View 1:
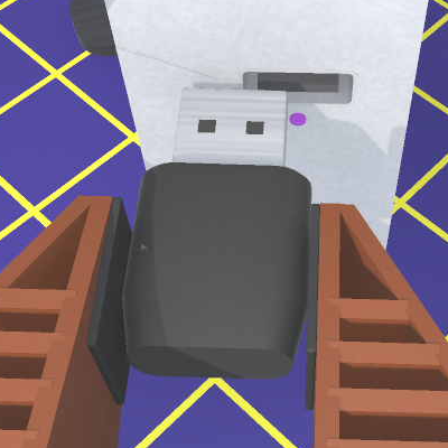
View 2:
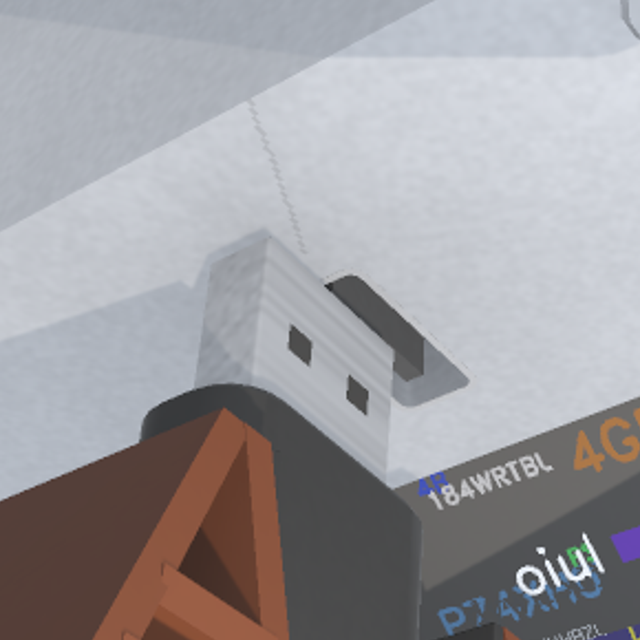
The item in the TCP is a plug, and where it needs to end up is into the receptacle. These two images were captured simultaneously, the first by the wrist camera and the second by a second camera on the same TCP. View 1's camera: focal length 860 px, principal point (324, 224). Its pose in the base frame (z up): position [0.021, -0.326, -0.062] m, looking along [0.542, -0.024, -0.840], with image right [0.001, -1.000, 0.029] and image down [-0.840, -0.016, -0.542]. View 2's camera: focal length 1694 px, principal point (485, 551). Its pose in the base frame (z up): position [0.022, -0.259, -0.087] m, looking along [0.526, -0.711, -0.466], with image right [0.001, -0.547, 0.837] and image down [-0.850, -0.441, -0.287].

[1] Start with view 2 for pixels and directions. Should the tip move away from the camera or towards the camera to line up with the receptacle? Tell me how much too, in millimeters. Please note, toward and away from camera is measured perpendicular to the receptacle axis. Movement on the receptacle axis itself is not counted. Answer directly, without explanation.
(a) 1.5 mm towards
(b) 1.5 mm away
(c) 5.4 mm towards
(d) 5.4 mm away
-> d

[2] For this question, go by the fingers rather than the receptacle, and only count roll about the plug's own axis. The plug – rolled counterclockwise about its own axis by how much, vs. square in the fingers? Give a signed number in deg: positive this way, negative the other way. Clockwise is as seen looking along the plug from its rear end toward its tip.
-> 0

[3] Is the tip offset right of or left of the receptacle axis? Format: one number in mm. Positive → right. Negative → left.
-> -4.7

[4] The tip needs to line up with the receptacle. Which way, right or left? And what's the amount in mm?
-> Right, 4.7 mm
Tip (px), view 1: (236, 100)
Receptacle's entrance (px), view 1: (298, 88)
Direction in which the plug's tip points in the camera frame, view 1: [0.02, -0.84, 0.54]
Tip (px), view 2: (305, 307)
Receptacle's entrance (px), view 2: (381, 344)
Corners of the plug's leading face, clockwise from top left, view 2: (208, 261), (270, 232), (396, 349), (337, 373)
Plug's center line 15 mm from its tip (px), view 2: (284, 520)
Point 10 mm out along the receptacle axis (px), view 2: (376, 476)
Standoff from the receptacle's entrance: 1.9 mm
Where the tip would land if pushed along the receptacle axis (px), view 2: (307, 281)
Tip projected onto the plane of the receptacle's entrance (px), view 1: (236, 88)

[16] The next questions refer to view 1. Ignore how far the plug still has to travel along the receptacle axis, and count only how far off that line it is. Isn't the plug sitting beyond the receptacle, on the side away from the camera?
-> Yes

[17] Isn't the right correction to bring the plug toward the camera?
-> Yes
